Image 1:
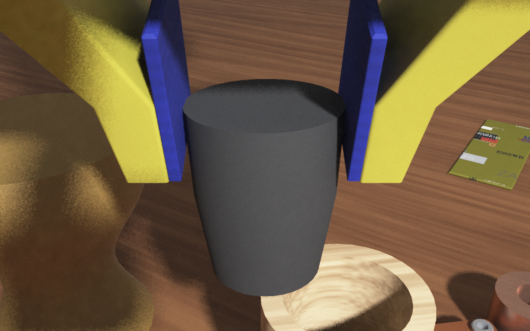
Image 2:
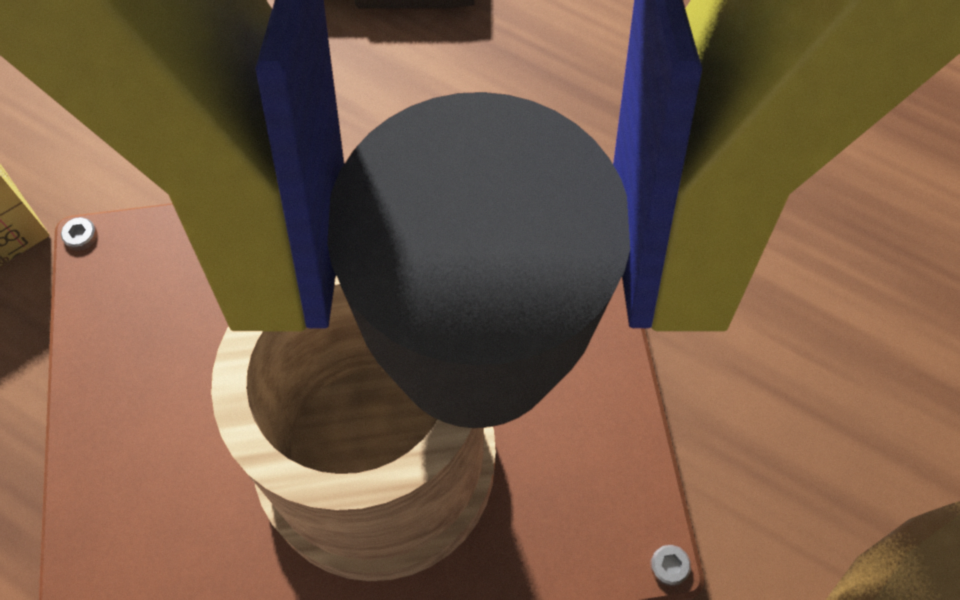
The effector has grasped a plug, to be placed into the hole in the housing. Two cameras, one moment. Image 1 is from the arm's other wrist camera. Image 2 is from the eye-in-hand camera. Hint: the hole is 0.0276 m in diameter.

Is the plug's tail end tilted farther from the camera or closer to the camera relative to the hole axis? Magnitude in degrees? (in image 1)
Farther, 3°
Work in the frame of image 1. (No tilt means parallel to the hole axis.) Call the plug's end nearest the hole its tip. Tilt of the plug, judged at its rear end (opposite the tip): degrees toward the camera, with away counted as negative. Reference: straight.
-3°
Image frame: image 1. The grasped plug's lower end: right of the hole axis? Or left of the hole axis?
Left
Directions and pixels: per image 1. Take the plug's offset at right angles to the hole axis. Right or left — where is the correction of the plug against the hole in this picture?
Right
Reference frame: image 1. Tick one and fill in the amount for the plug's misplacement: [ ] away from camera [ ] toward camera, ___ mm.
Toward camera, 2 mm
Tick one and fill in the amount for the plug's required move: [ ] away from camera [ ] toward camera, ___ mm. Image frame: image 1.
Away from camera, 2 mm
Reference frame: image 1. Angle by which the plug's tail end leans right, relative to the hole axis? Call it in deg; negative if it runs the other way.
-1
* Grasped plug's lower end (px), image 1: (265, 261)
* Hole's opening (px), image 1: (346, 296)
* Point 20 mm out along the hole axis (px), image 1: (354, 218)
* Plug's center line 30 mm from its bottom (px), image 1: (264, 125)
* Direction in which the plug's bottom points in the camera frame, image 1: [0.01, 0.90, 0.44]
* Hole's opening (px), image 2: (348, 374)
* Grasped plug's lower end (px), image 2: (476, 344)
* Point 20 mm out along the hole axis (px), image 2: (327, 313)
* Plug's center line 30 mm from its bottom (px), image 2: (478, 240)
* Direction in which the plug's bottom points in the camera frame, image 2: [-0.01, 0.38, 0.92]
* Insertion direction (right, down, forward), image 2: [0.00, 0.42, 0.91]
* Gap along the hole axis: 10 mm
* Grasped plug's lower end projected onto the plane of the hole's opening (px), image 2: (476, 371)
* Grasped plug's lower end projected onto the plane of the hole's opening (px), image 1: (265, 297)
